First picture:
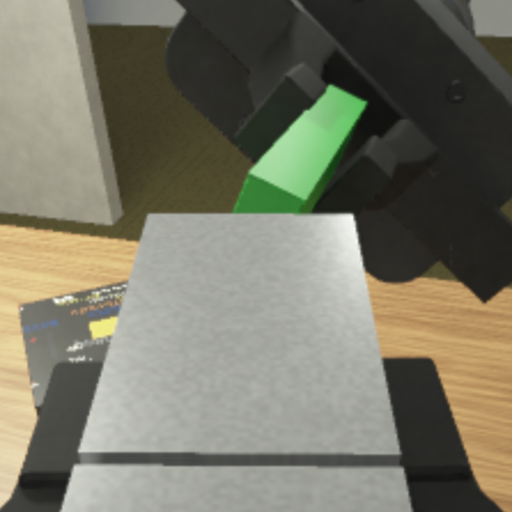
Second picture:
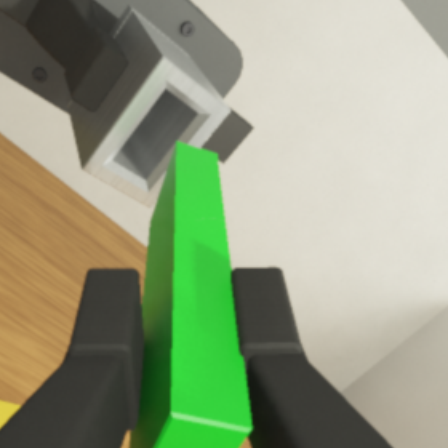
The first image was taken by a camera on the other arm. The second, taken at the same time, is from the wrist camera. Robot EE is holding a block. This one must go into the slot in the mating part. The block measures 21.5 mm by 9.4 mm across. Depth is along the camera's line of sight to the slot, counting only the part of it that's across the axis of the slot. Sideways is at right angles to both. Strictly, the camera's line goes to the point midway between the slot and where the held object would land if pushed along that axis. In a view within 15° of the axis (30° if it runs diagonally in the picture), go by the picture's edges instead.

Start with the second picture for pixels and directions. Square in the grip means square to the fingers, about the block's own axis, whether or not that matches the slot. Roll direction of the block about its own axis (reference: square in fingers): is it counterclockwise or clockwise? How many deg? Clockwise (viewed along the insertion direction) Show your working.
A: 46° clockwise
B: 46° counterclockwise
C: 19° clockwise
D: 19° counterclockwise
Across its leading end, its midline runs from (162, 182) to (201, 194)
Square in the fingers, that would run from (161, 188) to (202, 188)
So it's rolled about 19° clockwise
Answer: C

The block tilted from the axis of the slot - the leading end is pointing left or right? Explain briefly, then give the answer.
Leading end at (182, 188)
50 mm back along its center line: (182, 336)
If it were straight, that would be at (256, 344)
The difference has a component of 62.9 px left
At about 6.22 px/mm, that's 62.9 / 6.22 = 10.1 mm
Its rear end leans asin(10.1 / 50) = 12° that way, so its leading end points right
Answer: Right

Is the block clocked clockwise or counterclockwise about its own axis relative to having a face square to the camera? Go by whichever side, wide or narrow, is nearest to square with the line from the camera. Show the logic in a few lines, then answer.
Across its leading end, its midline runs from (162, 182) to (201, 194)
Square to the camera, that would run from (161, 188) to (202, 188)
So it's rolled about 18° clockwise
Answer: Clockwise

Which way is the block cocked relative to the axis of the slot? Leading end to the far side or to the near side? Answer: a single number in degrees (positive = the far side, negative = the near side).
9

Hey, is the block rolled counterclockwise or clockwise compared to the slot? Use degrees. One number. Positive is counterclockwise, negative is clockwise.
21
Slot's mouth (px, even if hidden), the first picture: (251, 339)
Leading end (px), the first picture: (250, 248)
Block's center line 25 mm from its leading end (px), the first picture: (284, 199)
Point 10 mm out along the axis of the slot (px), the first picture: (252, 299)
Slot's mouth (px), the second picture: (156, 140)
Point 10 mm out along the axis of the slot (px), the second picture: (164, 157)
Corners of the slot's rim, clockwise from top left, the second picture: (167, 90), (201, 116), (147, 184), (112, 163)
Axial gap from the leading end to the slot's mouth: 25.0 mm
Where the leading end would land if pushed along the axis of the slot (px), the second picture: (158, 140)
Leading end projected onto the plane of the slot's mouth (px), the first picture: (246, 338)

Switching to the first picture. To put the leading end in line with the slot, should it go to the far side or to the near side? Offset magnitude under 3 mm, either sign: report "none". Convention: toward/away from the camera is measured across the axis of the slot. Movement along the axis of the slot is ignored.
none

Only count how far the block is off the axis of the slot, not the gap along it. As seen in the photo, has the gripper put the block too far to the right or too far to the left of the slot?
It has put it too far to the left.

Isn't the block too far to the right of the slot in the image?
No
